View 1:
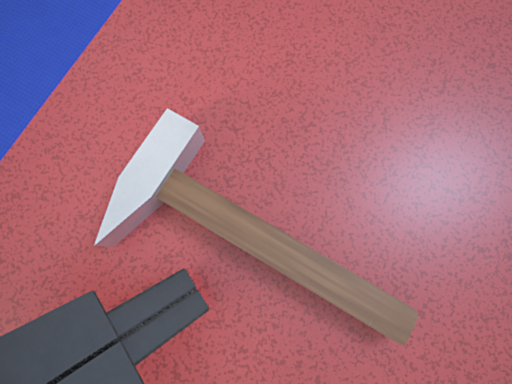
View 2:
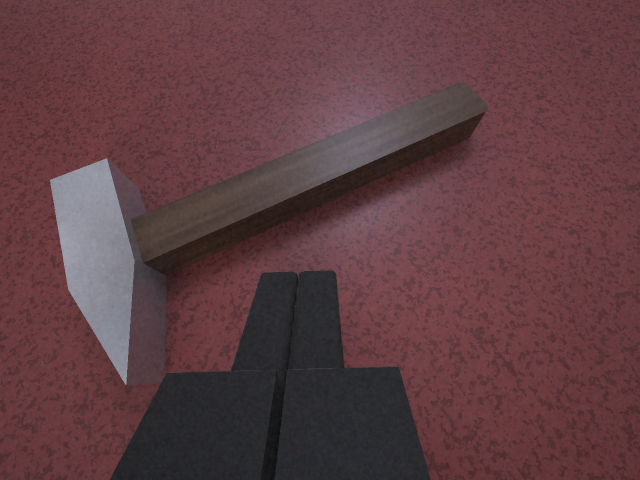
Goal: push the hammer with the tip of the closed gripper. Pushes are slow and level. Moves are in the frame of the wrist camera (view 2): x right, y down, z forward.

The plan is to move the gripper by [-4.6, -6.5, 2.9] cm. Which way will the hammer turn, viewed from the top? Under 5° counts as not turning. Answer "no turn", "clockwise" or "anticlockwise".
anticlockwise

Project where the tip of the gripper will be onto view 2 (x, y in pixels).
[206, 144]
